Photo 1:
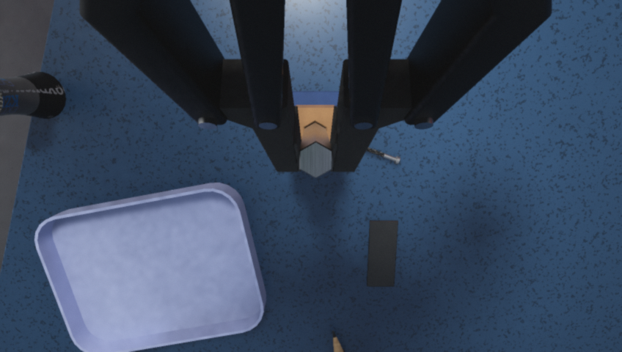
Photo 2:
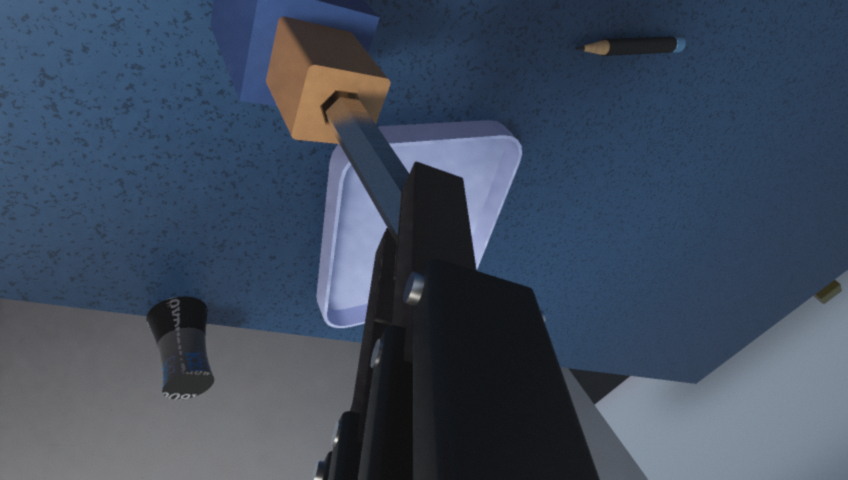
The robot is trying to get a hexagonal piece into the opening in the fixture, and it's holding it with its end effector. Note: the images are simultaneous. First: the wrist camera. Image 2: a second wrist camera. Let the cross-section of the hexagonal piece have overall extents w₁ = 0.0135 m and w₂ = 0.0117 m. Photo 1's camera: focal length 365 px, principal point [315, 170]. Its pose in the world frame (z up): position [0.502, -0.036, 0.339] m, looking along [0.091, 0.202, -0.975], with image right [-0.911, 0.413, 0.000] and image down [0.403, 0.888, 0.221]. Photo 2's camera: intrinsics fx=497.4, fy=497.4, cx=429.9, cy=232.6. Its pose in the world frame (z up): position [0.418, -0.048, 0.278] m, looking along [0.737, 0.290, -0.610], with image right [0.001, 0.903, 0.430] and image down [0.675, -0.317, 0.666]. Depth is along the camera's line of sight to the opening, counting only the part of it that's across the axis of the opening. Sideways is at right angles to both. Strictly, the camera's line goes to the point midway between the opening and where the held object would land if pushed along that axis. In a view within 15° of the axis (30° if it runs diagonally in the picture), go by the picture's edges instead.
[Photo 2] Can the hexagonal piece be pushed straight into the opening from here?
Yes. It's lined up and straight, so push it straight in.
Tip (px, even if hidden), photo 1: [315, 134]
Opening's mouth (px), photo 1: [315, 134]
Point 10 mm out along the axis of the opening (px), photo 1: [315, 136]
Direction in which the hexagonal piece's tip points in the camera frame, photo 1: [-0.01, -0.22, 0.98]
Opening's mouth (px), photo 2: [341, 109]
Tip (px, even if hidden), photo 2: [344, 113]
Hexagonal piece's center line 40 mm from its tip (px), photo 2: [389, 186]
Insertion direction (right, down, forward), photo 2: [-0.43, -0.67, 0.61]
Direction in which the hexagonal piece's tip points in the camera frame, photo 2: [-0.43, -0.66, 0.62]
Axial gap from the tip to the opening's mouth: 3.2 mm
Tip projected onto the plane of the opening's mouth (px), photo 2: [341, 108]
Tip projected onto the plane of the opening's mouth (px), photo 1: [315, 134]
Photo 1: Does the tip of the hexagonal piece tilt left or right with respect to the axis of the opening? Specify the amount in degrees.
Left, 0.3°
